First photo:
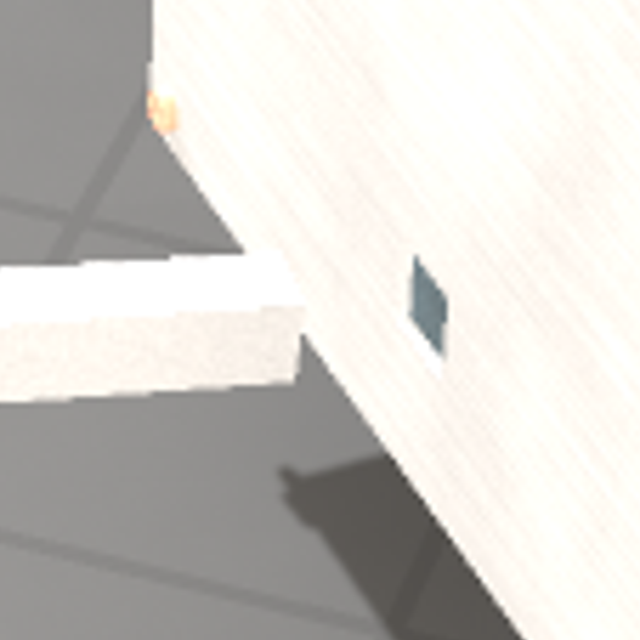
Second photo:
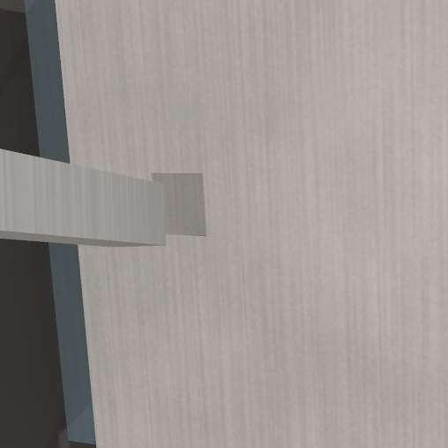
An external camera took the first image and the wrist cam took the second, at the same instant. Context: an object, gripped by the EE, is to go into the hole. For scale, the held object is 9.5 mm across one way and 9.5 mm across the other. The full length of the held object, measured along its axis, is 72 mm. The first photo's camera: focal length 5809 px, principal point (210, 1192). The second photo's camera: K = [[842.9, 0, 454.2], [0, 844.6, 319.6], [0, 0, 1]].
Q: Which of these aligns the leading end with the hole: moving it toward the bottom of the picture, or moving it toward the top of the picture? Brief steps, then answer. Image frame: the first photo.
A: Leading end at (287, 316), hole at (421, 309)
Gap along the axis ≈ 16.0 mm
Pushed straight in, it lands at (427, 279)
Its miss has a component of 27.2 px toward the top of the picture
Scale that way ≈ 9.72 px/mm
Offset = 27.2 / 9.72 = 2.8 mm
Final answer: Down
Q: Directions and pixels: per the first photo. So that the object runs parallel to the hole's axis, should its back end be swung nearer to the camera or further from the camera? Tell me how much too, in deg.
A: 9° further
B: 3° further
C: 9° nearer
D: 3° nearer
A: D
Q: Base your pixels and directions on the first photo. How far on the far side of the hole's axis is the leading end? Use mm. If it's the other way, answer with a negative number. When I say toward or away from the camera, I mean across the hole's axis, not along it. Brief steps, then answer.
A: The first photo: leading end at (287, 316), hole at (421, 309)
The second photo: leading end at (138, 215), hole at (178, 204)
Let g be the gap along the axis, d the offset away from the first photo's camera, and s the offset downward in the first photo
s ≈ -2.8 mm
In the first photo it looks 13.5 mm out along the axis: 0.93 g + 0.37 d = 13.5
In the second photo it looks 1.1 mm across the axis (down is positive): -0.81 d + 0.59 s = 1.1
Solving: g = 15.9 mm, d = -3.4 mm
Final answer: -3.4
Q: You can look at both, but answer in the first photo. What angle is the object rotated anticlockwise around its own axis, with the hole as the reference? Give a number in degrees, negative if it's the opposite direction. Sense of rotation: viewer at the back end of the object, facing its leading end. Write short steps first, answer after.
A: Across its leading end, its midline runs from (282, 355) to (292, 277)
Matched to the hole, that would run from (281, 353) to (293, 279)
So it's rolled about 4° anticlockwise
Final answer: 4
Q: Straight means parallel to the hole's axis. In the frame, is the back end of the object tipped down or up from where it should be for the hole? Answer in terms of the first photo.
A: up
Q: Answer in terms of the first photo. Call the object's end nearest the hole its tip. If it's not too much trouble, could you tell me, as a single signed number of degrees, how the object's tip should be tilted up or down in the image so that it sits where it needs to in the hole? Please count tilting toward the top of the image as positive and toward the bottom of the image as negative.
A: +10°
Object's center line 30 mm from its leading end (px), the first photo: (4, 336)
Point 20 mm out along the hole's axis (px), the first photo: (247, 355)
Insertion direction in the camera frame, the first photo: [0.91, -0.29, 0.30]
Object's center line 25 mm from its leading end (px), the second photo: (22, 199)
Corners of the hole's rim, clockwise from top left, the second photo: (150, 172), (202, 173), (206, 236), (155, 234)
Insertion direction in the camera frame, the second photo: [0.33, -0.19, 0.93]
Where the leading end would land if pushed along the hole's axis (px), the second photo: (199, 208)
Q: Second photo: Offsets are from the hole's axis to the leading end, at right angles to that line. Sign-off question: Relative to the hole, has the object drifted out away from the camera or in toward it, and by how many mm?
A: In toward the camera, 4.3 mm
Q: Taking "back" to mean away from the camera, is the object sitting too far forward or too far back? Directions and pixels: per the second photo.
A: too far forward
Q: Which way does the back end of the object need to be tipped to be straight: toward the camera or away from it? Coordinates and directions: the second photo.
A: The back end needs to be tipped away from the camera.
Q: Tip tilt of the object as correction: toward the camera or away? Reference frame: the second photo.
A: As correction, the tip should be tilted 7° toward the camera.
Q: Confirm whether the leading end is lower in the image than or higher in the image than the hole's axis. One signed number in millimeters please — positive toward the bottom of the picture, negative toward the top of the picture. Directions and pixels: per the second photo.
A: 1.2
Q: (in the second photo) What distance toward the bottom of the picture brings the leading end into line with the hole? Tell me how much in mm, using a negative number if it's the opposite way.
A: -1.2
